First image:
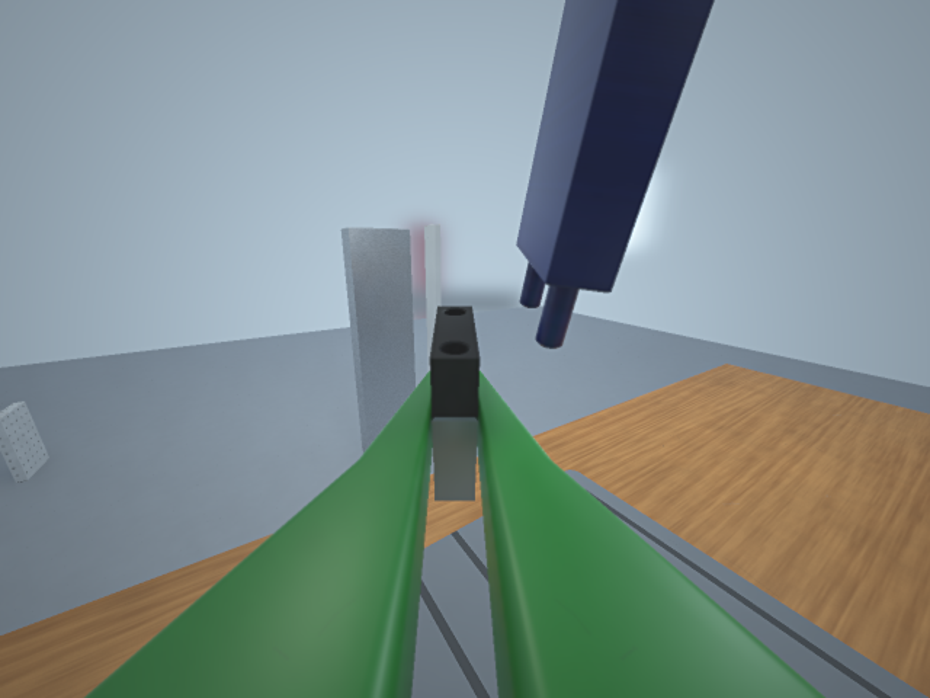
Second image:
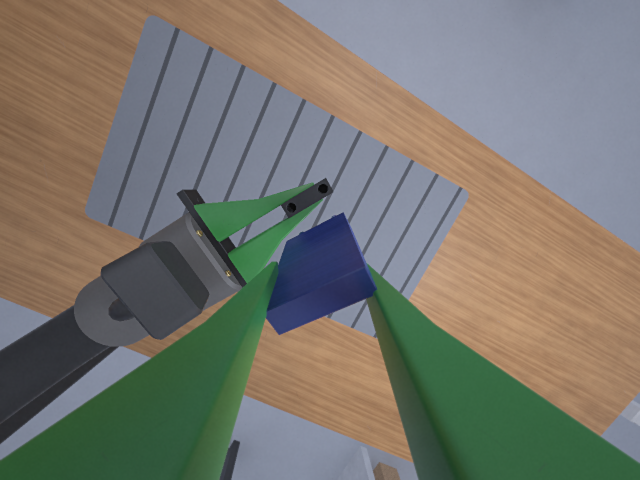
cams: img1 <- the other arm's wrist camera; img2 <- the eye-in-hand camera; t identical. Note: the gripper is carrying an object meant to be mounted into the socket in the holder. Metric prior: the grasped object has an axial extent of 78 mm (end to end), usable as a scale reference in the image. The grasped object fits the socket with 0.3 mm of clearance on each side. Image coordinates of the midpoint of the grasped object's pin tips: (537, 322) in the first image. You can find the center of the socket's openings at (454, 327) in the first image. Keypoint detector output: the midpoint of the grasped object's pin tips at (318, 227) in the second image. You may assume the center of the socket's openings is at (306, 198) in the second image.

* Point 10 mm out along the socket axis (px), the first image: (454, 287)
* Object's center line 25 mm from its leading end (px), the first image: (566, 207)
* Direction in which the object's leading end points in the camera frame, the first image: [-0.12, 0.88, 0.46]
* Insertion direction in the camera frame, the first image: [0.00, 0.90, 0.43]
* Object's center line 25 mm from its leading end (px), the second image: (318, 241)
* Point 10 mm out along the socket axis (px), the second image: (305, 199)
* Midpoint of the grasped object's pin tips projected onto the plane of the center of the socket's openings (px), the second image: (318, 226)
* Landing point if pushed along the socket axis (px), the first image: (536, 331)
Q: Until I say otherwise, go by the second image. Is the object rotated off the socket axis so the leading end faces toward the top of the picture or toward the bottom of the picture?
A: Up
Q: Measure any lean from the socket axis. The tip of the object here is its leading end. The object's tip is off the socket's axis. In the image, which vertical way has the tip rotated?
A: Up
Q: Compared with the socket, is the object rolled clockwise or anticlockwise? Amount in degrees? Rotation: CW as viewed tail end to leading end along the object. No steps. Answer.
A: 2 degrees clockwise
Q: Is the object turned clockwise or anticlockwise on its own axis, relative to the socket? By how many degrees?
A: 2 degrees clockwise
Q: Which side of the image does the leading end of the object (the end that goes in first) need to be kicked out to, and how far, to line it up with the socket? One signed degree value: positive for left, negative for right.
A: -2°
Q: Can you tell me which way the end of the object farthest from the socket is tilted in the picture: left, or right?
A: Right
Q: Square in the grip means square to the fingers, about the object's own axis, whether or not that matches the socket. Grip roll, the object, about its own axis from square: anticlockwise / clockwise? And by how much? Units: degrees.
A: 28 degrees anticlockwise
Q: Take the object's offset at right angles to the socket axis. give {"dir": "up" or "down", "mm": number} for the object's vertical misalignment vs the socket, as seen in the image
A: {"dir": "down", "mm": 18.0}
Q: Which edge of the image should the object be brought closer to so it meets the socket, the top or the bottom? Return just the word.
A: top
